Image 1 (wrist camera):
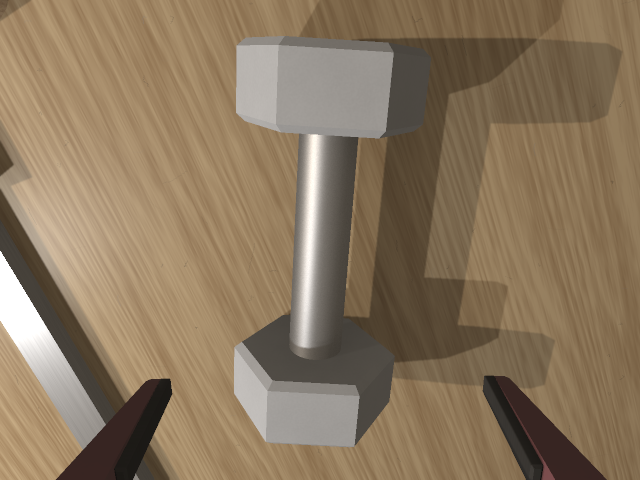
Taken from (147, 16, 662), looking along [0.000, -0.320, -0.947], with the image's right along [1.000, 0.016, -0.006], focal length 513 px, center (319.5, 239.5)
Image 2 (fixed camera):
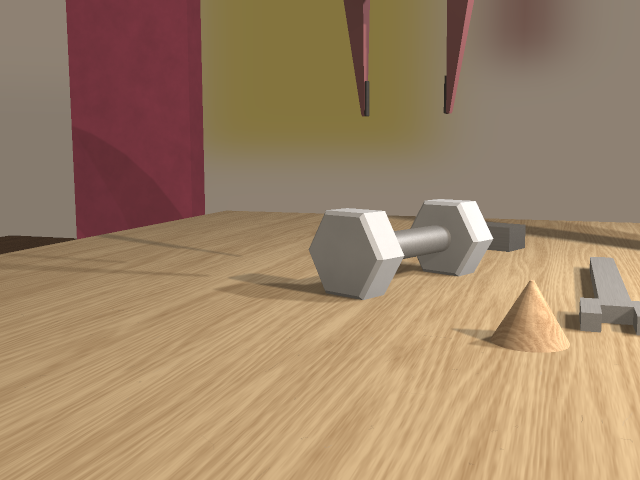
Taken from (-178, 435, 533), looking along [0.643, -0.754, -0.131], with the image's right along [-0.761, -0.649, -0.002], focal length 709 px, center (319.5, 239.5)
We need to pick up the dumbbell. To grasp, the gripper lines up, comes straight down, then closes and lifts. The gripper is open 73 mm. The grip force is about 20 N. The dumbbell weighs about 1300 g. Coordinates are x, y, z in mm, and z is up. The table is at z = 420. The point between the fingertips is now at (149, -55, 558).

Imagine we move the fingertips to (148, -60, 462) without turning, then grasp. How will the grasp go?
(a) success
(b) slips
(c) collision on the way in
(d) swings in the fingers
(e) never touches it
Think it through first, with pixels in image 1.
Open fingertips: (233, 261) and (409, 259)
Their height above the table: 42 mm
Way in: clear.
The fingers overlap it by 2 mm from their tips.
They meet a corner or a slope.
That's too steep for friction to hold.
Answer: b

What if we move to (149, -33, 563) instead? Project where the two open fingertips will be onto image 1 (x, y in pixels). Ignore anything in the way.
(157, 313) and (501, 309)
